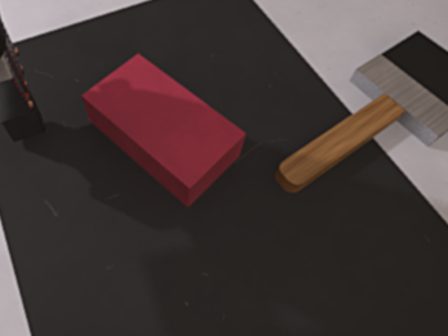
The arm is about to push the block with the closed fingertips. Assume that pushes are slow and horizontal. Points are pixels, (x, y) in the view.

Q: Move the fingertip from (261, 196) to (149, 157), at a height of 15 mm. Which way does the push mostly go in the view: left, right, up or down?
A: left

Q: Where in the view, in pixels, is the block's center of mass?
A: (161, 126)

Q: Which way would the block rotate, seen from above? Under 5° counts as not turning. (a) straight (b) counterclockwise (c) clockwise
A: c
